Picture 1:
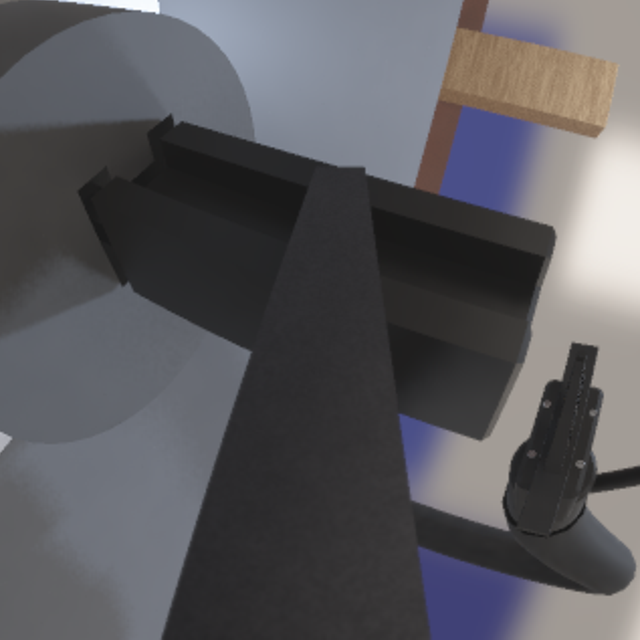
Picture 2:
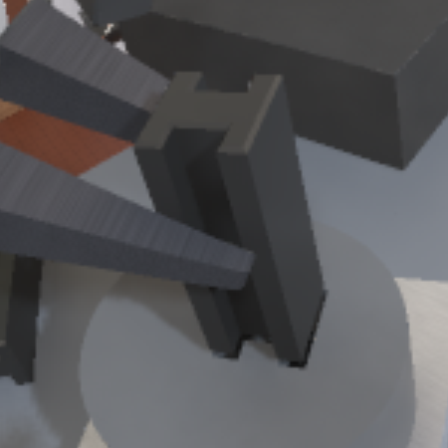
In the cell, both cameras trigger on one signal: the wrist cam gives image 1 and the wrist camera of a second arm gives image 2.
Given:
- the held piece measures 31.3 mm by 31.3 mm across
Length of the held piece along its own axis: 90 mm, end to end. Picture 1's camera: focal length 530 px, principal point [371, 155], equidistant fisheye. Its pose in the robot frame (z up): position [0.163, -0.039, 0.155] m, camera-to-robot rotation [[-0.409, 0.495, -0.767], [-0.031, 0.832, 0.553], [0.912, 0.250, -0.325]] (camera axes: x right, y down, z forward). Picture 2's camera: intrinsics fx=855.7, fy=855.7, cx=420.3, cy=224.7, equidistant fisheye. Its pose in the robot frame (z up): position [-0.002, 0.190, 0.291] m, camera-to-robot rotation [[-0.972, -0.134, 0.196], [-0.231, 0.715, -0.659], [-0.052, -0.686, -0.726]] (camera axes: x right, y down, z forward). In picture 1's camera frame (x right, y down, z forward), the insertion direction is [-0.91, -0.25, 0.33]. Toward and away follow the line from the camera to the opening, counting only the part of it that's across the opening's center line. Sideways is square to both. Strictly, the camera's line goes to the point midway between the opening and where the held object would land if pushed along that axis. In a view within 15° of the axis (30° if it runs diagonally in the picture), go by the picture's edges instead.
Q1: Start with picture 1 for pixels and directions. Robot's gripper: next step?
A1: It's lined up and straight, so push it straight in.
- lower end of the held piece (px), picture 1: [152, 206]
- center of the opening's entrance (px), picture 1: [144, 201]
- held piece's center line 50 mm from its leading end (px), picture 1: [332, 277]
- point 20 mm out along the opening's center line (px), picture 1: [205, 227]
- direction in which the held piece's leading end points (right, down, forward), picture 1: [-0.91, -0.25, 0.32]
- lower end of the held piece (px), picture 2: [268, 320]
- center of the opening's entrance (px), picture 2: [270, 323]
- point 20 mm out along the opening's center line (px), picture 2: [258, 285]
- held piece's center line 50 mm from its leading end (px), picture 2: [237, 215]
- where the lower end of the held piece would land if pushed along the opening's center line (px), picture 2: [270, 324]
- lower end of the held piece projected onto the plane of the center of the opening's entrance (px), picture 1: [145, 203]
